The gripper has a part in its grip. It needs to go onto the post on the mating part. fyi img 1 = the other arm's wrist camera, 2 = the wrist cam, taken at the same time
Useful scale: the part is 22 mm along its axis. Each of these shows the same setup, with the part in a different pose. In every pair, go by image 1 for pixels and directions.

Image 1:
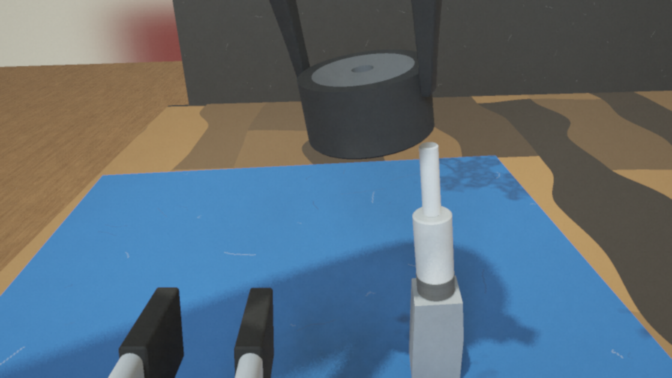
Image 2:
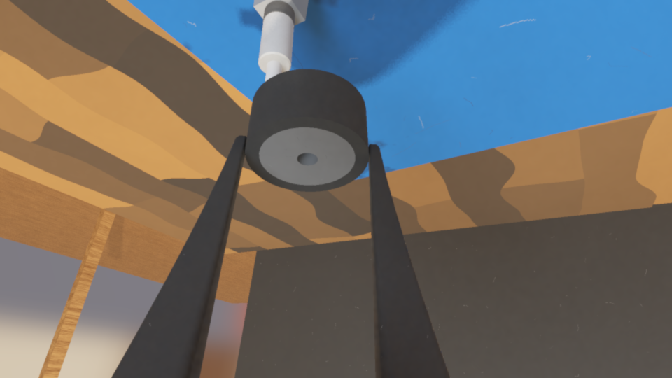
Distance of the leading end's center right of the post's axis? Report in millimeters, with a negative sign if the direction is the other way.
-19

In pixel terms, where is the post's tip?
[428, 145]

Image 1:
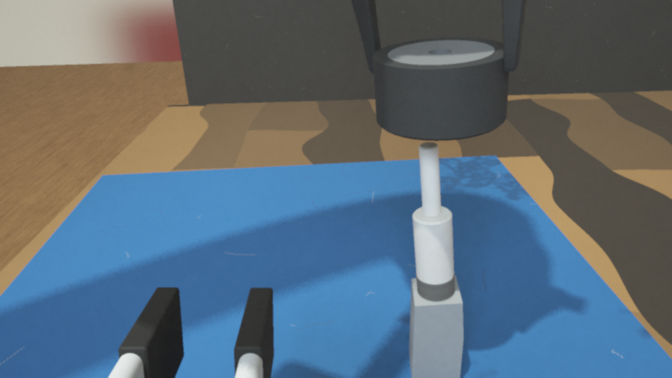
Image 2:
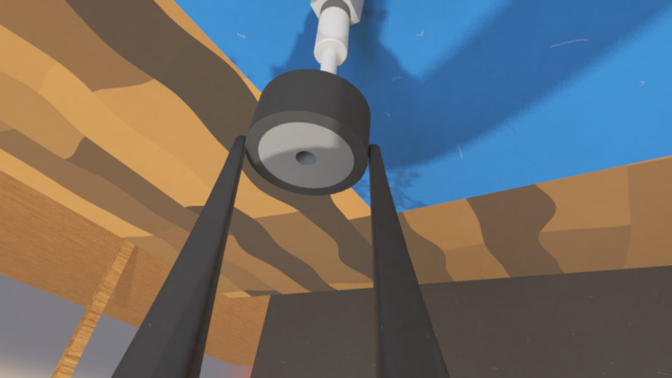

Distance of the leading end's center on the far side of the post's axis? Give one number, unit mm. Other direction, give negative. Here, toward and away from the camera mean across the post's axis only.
2

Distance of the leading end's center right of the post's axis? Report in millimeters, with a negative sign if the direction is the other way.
4

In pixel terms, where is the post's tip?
[428, 145]

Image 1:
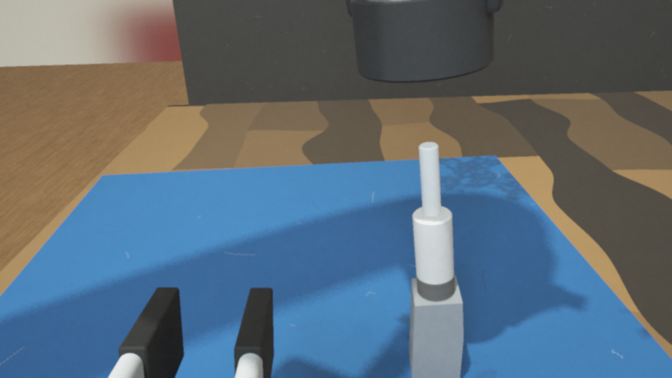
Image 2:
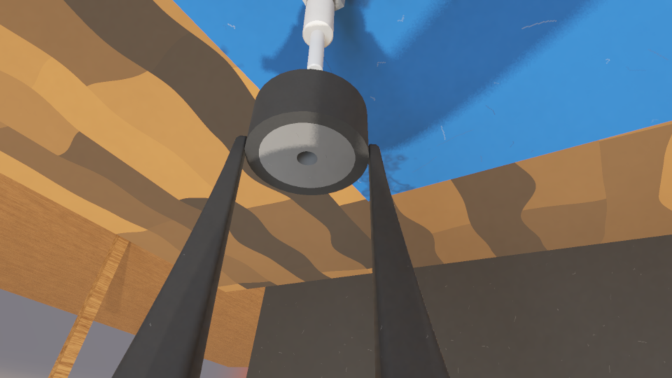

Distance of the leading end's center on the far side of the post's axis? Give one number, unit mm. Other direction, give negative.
0

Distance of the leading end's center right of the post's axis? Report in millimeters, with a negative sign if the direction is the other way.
0

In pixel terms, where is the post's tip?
[428, 145]

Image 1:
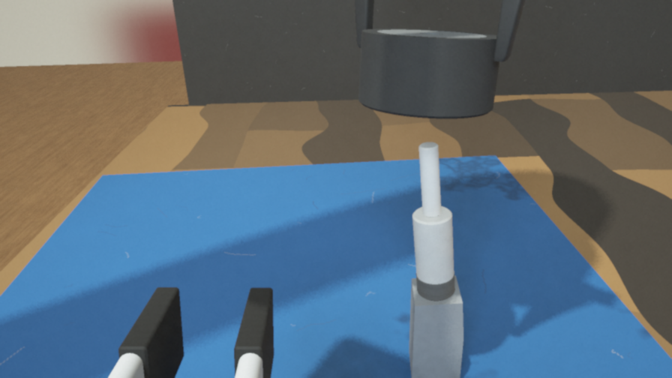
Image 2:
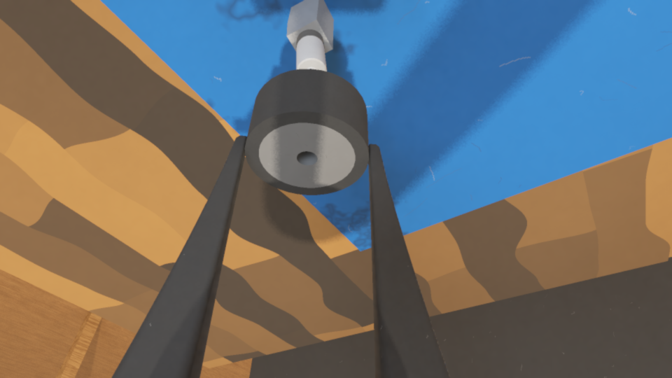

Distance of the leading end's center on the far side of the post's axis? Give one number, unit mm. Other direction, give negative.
-4

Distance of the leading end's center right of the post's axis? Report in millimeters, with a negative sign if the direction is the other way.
-1

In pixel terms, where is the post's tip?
[428, 145]

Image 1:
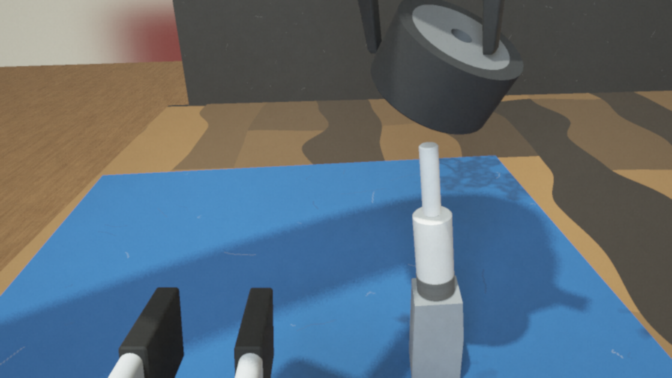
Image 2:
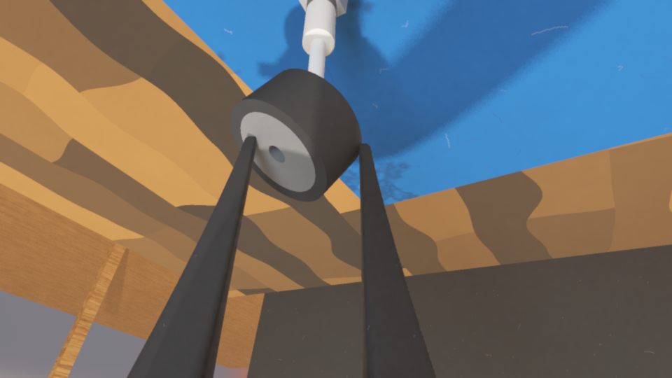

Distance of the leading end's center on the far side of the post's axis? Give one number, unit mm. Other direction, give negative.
4

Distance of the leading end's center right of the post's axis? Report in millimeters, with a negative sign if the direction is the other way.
1

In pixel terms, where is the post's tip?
[428, 145]

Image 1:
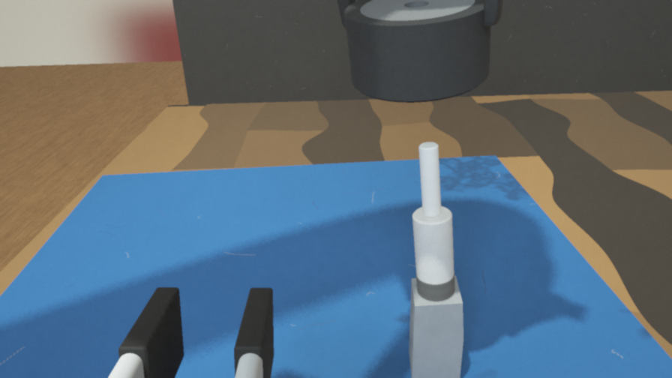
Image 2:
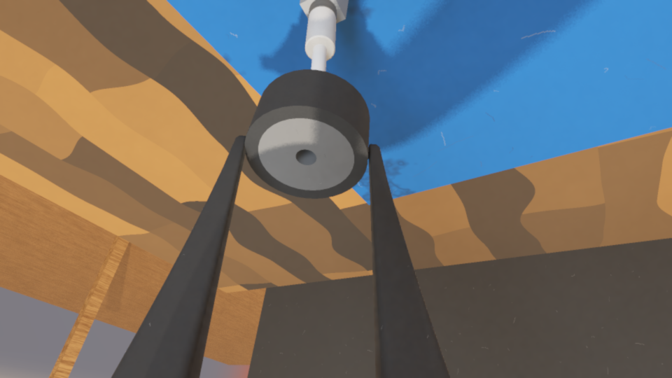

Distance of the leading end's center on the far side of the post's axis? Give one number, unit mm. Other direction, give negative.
-4

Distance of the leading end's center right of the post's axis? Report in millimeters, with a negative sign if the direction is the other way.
-2

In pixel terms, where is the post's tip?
[428, 145]
